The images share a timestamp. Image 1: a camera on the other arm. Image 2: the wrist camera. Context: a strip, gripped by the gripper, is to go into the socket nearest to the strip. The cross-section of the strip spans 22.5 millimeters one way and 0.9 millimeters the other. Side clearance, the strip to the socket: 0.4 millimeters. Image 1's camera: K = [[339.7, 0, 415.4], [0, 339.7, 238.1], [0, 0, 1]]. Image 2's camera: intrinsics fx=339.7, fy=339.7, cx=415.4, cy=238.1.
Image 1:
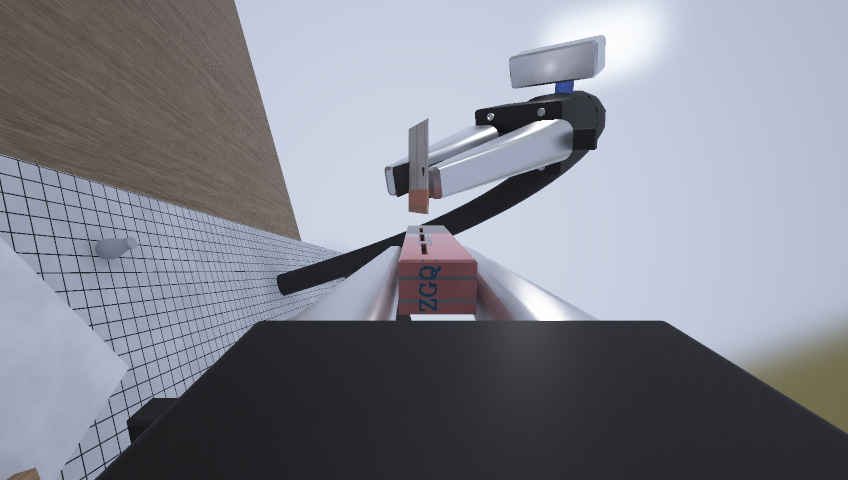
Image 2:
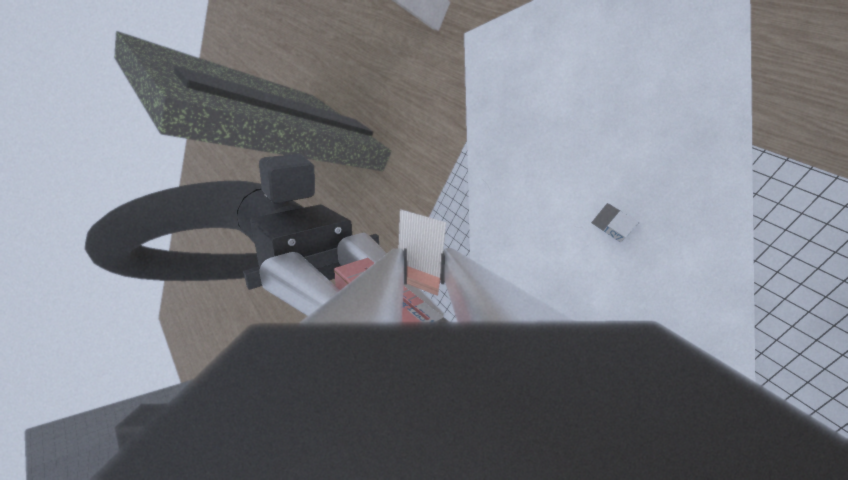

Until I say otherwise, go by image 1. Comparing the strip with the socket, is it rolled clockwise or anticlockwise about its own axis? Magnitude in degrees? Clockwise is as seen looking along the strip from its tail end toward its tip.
anticlockwise, 20°

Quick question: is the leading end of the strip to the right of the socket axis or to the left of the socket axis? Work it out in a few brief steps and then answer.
Tip at (417, 212), socket at (422, 237)
Gap along the axis ≈ 10.7 mm
Pushed straight in, it lands at (417, 237)
Its miss has a component of 4.5 px to the left
Scale that way ≈ 2.28 px/mm
Offset = 4.5 / 2.28 = 2.0 mm
Answer: left

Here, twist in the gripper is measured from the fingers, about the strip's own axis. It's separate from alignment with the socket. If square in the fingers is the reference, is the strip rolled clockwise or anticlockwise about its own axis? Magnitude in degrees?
clockwise, 31°

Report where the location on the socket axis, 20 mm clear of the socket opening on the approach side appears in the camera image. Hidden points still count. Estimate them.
(422, 191)

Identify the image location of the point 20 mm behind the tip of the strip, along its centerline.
(417, 166)

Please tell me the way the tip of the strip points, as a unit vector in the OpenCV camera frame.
[0.00, 0.99, 0.13]

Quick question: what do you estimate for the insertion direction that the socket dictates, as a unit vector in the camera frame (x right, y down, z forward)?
[0.00, 0.99, 0.13]

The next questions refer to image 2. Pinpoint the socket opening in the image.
(412, 306)

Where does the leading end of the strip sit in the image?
(417, 287)

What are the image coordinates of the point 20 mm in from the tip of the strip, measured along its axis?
(419, 251)

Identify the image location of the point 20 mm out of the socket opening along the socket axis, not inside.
(415, 272)

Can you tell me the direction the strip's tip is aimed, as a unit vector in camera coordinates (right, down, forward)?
[-0.06, 0.89, 0.45]

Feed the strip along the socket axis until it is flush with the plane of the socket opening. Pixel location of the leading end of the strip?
(415, 305)
